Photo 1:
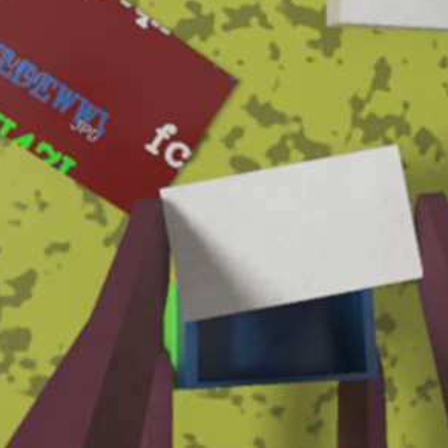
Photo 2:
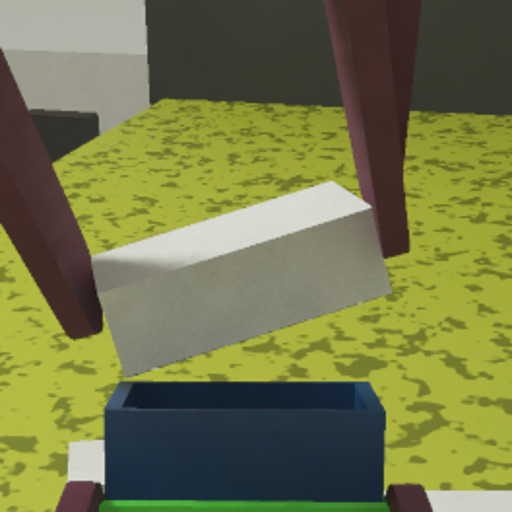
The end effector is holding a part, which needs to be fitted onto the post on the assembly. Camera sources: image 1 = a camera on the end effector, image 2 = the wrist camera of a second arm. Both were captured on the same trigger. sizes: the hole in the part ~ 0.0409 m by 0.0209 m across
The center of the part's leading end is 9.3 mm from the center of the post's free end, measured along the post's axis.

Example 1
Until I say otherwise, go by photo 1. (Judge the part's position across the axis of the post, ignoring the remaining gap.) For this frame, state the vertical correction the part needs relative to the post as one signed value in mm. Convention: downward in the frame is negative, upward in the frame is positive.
-20.0 mm
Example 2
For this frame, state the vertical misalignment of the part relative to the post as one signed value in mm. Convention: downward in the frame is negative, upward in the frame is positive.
+20.0 mm
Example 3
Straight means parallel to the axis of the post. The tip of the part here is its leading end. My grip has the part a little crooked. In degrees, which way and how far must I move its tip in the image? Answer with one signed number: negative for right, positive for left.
14°
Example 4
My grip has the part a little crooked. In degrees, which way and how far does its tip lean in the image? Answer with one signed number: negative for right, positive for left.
-14°
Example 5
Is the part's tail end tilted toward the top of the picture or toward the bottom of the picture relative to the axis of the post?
Down
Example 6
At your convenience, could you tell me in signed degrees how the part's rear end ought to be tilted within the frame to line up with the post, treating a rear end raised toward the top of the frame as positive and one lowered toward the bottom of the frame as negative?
+12°
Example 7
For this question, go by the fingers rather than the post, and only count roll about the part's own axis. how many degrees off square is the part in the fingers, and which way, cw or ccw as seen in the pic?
9° ccw
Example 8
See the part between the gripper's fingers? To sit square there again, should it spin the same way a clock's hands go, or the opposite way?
It should spin the same way as a clock's hands, by 9°.
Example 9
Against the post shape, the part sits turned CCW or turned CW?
CCW
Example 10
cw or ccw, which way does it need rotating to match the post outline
cw
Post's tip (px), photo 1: [282, 331]
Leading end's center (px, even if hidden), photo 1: [291, 227]
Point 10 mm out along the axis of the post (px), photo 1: [295, 331]
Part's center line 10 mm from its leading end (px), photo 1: [291, 230]
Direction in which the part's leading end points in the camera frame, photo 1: [0.01, 0.08, 1.00]
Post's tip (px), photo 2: [243, 395]
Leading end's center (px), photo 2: [245, 314]
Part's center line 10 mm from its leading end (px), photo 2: [230, 259]
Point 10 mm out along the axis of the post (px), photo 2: [244, 329]
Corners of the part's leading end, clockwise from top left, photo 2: [115, 332], [349, 258], [392, 294], [125, 379]
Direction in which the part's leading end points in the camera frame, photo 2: [0.27, 0.89, 0.36]
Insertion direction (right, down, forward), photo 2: [0.00, 0.98, 0.20]
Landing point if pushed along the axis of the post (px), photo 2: [245, 369]
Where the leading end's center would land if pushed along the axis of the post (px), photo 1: [279, 232]
